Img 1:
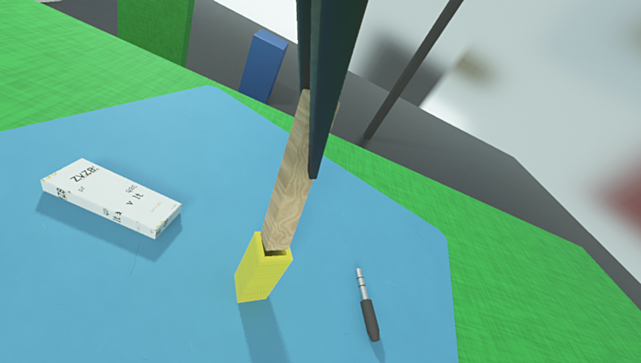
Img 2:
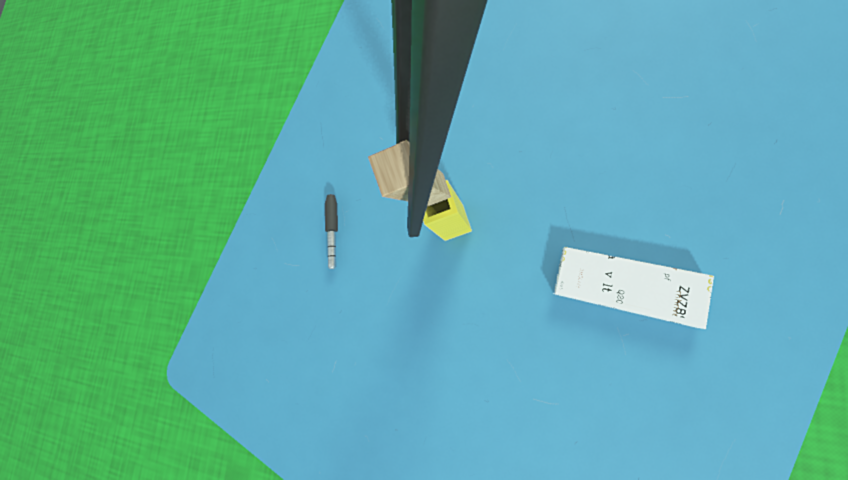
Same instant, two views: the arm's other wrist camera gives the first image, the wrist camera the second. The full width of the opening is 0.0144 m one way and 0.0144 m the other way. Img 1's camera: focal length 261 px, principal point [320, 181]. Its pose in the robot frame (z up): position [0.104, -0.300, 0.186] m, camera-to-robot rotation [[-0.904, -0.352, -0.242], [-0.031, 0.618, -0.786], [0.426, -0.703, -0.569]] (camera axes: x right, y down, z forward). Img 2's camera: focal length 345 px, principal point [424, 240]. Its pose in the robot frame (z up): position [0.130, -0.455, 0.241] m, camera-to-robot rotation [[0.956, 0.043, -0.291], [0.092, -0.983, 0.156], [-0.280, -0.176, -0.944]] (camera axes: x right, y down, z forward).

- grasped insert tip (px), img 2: [436, 190]
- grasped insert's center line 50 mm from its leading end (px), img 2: [417, 180]
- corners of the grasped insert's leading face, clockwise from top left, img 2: [420, 183], [443, 174], [451, 197], [429, 205]
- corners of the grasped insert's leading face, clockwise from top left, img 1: [260, 235], [281, 234], [288, 249], [265, 251]
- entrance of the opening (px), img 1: [273, 245]
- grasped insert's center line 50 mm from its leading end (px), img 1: [298, 166]
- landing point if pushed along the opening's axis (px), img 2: [439, 194]
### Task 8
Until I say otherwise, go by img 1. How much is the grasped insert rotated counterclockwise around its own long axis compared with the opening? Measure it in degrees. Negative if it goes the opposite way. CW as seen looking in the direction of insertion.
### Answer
0.0
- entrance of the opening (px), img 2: [435, 202]
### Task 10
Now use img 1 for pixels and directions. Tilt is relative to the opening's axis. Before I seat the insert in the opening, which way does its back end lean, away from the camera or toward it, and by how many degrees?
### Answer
Away from the camera, by 11.6 degrees.
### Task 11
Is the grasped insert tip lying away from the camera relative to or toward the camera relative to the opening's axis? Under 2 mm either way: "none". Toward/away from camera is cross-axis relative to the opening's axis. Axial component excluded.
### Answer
toward
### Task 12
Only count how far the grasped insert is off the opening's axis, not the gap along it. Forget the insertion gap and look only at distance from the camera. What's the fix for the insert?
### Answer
Move it away from the camera.
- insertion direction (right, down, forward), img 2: [0.28, 0.18, 0.94]
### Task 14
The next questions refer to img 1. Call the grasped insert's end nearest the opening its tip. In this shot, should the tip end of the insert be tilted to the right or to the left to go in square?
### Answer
It should be tilted to the left.
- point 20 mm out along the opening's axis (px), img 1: [285, 226]
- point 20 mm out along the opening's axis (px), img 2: [426, 191]
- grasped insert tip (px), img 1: [274, 242]
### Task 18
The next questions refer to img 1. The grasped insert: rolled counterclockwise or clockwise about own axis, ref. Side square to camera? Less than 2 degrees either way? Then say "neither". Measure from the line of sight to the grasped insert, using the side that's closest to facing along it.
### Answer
counterclockwise
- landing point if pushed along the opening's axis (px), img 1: [269, 250]
